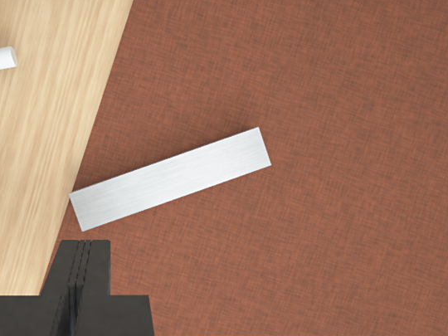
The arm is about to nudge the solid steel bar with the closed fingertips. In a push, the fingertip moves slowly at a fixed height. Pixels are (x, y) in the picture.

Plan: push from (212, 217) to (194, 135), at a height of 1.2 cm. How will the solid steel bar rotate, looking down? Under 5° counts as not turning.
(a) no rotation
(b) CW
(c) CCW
c
